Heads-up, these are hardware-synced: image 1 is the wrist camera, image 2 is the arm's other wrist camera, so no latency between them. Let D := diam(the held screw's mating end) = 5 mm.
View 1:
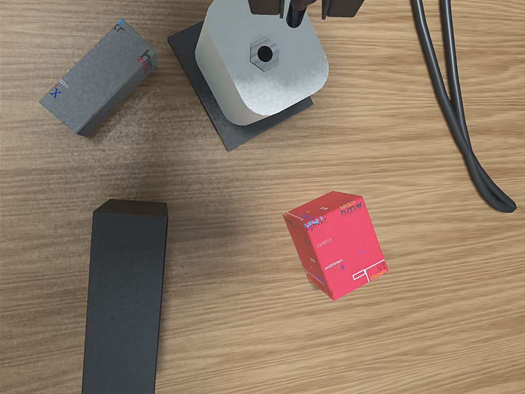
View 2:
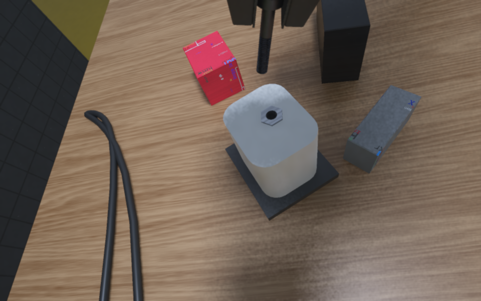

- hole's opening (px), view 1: [265, 53]
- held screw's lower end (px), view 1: [293, 20]
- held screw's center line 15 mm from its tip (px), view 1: [298, 3]
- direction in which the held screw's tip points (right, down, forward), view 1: [0.00, -0.17, 0.99]
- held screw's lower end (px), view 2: [261, 70]
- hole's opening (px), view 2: [271, 115]
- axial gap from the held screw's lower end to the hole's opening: 34 mm
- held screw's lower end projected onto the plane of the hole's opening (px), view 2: [271, 116]
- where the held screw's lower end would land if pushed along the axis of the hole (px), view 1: [264, 50]

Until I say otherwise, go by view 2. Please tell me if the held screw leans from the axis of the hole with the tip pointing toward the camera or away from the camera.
toward

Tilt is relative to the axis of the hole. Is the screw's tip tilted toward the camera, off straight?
Yes.

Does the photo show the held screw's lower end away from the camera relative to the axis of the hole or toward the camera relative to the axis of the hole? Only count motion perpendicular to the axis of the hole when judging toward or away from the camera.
toward

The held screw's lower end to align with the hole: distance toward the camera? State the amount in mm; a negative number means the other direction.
-1

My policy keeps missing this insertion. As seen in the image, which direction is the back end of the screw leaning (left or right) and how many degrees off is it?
Right, 15.2 degrees

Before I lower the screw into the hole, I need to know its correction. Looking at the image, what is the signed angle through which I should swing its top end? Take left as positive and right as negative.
15.2°

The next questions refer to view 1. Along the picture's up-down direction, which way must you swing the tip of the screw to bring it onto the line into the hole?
Downward

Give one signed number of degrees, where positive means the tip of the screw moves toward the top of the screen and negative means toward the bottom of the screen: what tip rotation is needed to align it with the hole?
-4.0

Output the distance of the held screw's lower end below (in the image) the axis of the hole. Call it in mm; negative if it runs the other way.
-1

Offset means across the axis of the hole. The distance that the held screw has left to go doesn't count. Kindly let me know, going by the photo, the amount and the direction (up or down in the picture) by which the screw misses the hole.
Up, 1 mm
